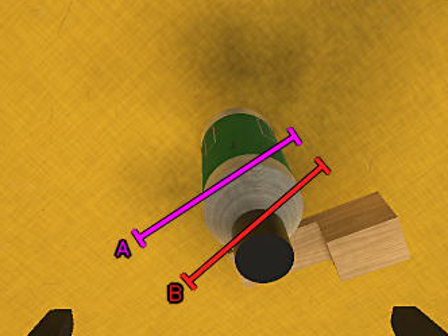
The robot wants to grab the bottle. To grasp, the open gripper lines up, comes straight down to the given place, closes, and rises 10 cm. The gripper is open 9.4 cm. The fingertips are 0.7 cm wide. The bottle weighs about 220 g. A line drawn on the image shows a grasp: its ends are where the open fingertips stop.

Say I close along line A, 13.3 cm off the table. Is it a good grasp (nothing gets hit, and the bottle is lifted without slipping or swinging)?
No.
